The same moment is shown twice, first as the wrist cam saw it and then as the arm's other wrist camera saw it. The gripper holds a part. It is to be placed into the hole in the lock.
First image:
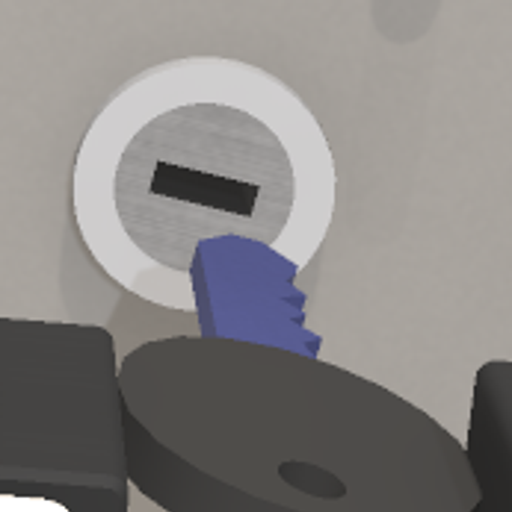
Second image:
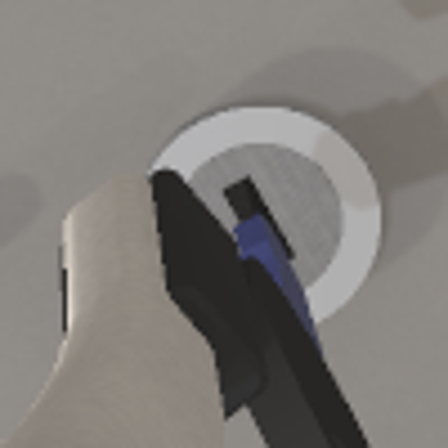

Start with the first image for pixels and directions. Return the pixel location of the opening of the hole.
(204, 188)
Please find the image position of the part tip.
(242, 252)
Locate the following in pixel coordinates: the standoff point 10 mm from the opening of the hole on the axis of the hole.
(215, 238)
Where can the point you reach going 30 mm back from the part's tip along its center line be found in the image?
(289, 444)
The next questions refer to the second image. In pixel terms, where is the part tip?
(263, 244)
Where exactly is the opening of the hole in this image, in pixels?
(258, 223)
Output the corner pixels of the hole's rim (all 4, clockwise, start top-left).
(220, 190), (249, 175), (296, 256), (268, 271)
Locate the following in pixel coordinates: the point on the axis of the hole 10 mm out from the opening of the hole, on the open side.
(271, 270)
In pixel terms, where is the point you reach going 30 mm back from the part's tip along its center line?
(310, 420)
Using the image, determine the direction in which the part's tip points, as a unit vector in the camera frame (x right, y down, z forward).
[0.02, -0.19, 0.98]
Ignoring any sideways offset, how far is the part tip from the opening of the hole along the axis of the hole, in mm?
10 mm
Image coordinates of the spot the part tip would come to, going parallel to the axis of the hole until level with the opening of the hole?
(251, 198)
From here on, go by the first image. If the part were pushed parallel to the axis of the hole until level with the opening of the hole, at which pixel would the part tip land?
(229, 202)
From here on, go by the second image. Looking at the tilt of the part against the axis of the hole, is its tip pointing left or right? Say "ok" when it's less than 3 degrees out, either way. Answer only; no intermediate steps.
ok
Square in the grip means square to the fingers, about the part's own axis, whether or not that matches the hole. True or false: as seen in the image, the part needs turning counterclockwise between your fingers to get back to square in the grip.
True
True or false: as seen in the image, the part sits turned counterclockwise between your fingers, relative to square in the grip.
False
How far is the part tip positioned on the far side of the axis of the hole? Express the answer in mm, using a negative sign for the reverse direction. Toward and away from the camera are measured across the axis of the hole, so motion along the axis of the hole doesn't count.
-2
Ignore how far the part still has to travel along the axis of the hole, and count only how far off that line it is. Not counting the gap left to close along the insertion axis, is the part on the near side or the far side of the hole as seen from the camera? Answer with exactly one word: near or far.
near
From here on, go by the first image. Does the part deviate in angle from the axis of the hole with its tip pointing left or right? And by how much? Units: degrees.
0 degrees
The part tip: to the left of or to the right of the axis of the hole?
Right
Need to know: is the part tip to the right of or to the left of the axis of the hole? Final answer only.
Right
